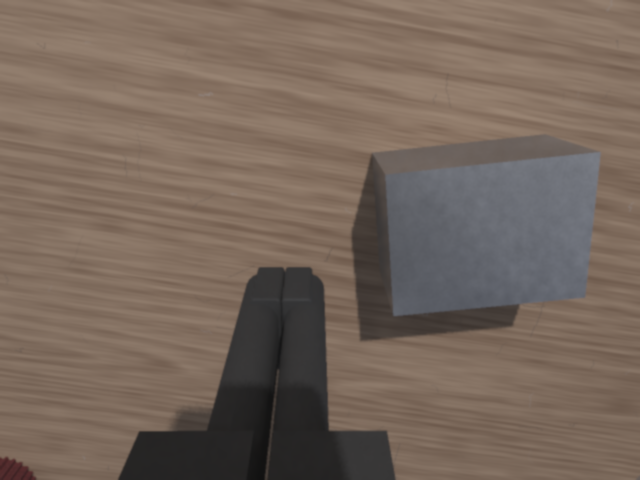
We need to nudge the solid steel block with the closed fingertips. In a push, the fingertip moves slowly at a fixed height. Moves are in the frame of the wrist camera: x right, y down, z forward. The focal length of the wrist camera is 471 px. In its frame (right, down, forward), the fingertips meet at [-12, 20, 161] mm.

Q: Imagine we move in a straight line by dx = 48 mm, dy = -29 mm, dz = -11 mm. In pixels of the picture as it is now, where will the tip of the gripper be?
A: [433, 212]

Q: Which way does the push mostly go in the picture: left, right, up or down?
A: right

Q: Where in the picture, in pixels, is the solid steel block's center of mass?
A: [472, 221]

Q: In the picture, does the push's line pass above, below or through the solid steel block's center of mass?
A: Above it

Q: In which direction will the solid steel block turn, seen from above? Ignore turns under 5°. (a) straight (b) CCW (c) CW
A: c

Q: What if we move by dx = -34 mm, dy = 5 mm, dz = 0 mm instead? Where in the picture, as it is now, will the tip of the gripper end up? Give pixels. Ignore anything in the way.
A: [186, 313]
